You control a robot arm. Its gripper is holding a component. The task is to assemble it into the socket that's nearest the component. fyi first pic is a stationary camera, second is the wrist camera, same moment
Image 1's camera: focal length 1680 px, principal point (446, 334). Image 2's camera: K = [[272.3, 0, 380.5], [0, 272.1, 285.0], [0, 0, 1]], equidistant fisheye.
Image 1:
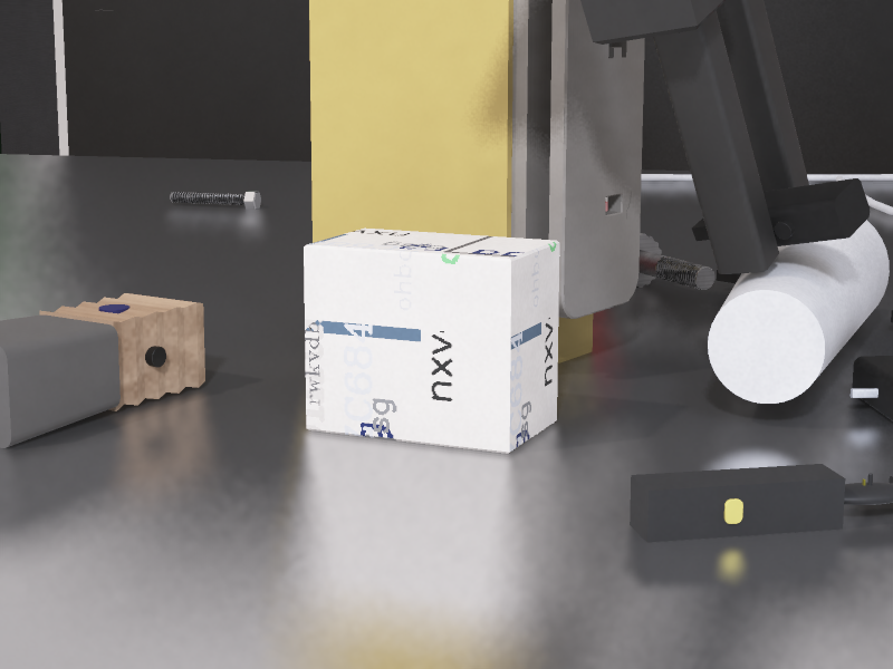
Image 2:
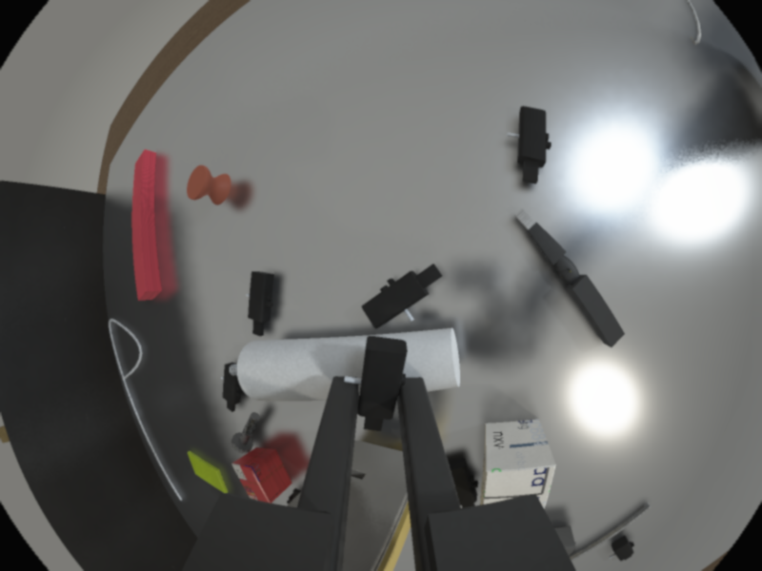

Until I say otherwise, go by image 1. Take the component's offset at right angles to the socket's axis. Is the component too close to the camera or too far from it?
Too close

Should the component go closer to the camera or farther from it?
Farther

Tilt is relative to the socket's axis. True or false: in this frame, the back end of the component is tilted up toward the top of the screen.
True

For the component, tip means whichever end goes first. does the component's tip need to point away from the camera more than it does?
no

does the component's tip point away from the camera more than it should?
yes

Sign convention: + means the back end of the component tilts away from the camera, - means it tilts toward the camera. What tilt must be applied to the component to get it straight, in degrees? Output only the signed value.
+9

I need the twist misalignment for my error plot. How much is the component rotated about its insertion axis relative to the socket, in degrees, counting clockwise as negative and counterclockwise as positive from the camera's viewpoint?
19°

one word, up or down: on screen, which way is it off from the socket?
down

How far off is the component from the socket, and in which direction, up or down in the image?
3 mm down

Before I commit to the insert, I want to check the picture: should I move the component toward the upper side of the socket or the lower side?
Move it toward the upper side in the picture.
